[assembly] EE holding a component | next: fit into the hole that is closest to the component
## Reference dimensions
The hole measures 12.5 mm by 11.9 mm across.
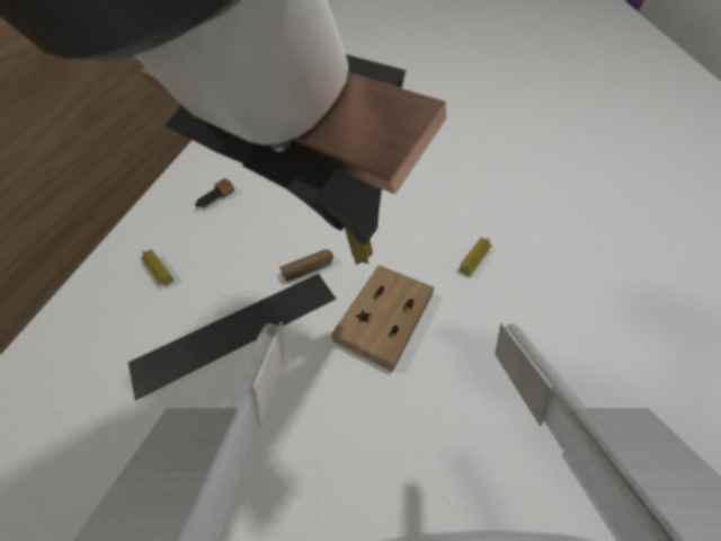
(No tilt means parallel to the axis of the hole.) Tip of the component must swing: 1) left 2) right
1
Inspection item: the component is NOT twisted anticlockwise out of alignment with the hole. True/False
True
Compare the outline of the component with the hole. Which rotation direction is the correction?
Counterclockwise
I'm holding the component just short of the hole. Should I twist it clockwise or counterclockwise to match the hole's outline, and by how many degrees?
Counterclockwise, 9 degrees.
